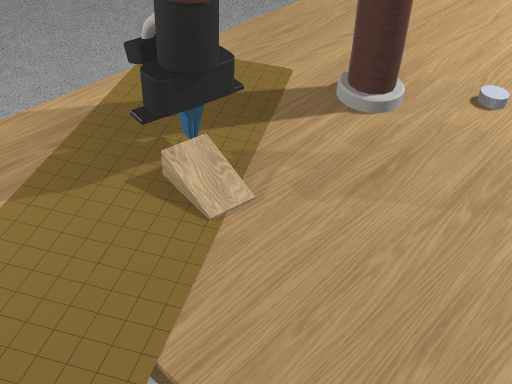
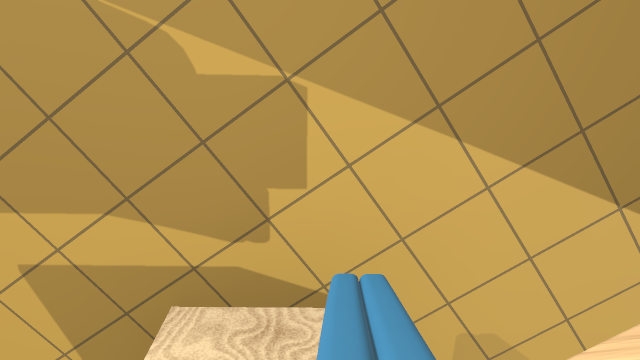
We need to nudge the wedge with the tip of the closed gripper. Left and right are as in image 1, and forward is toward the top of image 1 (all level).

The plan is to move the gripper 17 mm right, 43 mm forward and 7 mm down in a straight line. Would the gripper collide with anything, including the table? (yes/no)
no
